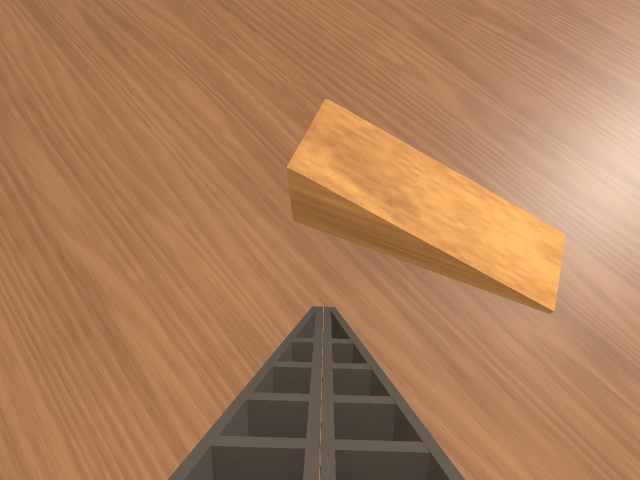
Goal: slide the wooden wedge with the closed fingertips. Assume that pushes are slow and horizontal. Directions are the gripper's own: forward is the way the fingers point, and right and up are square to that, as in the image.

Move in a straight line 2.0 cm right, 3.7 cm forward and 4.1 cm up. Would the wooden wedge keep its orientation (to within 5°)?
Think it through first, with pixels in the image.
The push goes from (323, 320) to (377, 184).
In the image, it goes mostly up.
The center of mass is at (396, 201). Projected to the push's height, it's at (394, 210).
The push's line passes left of the center of mass.
Pushing up, left of the center of mass, turns it clockwise.
Answer: No

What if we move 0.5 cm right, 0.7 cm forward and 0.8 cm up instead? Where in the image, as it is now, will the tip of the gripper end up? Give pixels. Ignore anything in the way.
(338, 290)

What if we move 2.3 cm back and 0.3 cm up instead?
(322, 346)

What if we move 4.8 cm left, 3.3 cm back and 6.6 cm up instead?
(99, 99)
